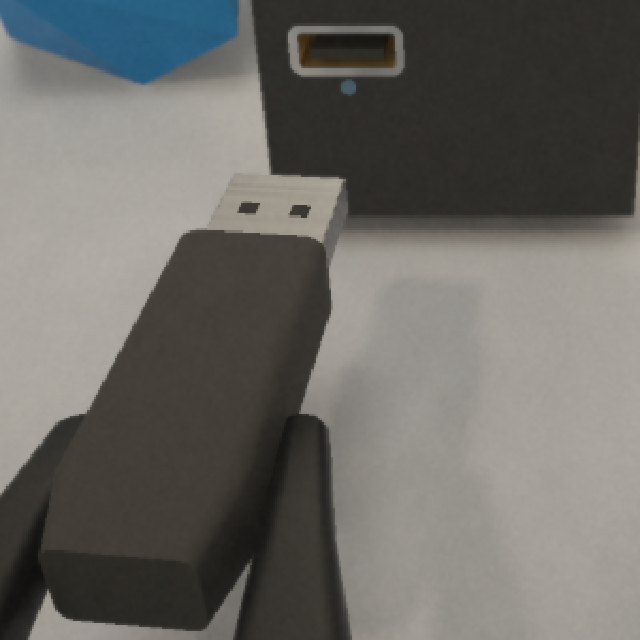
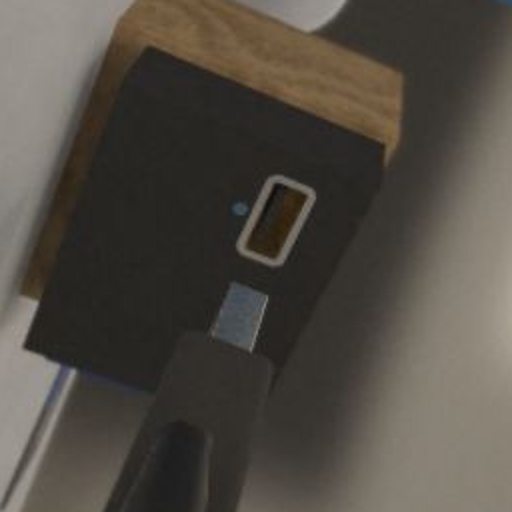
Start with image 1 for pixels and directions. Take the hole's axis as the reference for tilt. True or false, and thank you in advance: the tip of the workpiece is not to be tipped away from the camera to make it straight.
False
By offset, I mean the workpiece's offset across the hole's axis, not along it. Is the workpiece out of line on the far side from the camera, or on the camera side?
On the far side from the camera, 2.7 mm.
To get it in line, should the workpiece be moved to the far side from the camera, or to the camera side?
To the camera side, 2.7 mm.
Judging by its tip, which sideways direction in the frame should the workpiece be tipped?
Left
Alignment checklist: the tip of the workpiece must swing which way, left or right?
left
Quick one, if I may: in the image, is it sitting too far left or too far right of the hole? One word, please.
left
